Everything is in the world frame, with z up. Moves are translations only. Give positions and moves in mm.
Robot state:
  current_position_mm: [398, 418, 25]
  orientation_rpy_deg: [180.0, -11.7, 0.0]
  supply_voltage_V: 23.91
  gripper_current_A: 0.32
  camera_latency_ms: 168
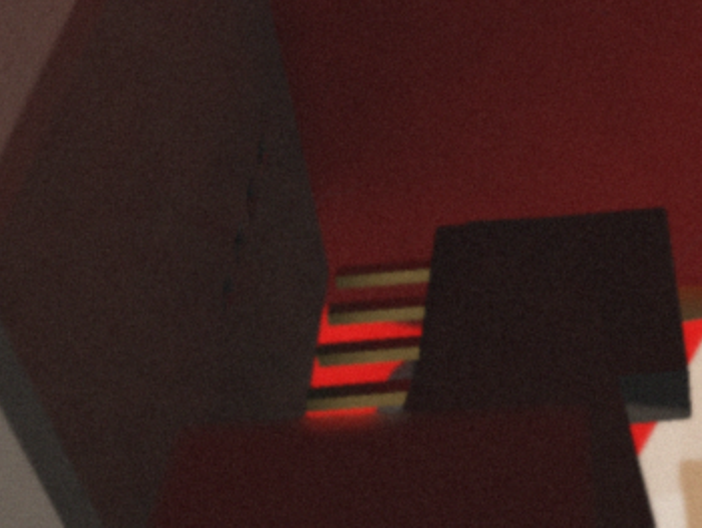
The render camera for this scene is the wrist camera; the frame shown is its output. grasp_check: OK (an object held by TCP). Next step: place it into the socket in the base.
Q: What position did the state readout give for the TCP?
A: [398, 418, 25]
